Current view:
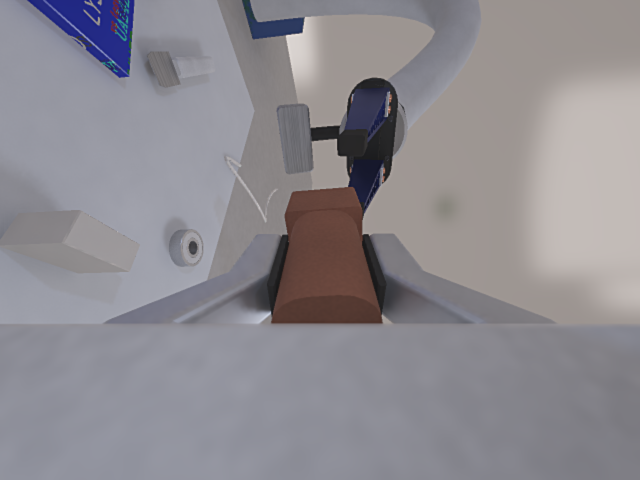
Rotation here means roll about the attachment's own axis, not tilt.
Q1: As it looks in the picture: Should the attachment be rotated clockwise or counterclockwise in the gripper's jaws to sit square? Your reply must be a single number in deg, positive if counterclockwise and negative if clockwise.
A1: -4

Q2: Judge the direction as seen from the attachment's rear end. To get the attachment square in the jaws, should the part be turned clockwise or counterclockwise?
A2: clockwise
